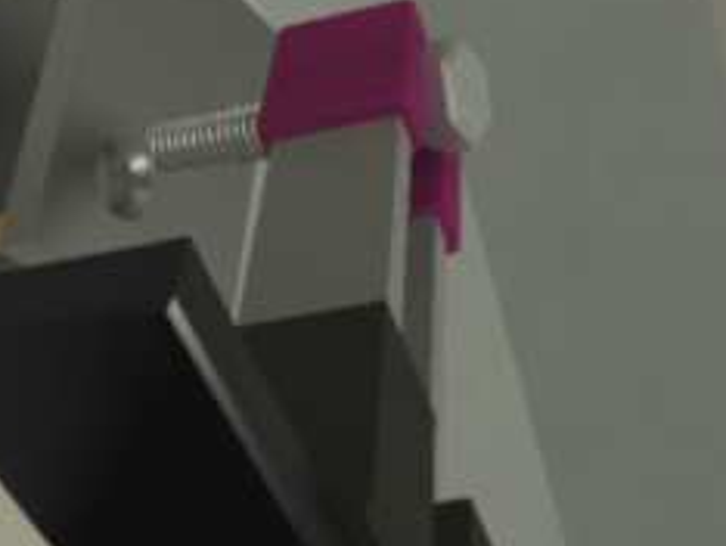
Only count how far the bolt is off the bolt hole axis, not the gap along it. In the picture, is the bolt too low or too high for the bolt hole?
It's too high in the picture.
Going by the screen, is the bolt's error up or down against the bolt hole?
The error is up on the screen.
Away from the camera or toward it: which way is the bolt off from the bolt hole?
away
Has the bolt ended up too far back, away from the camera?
Yes
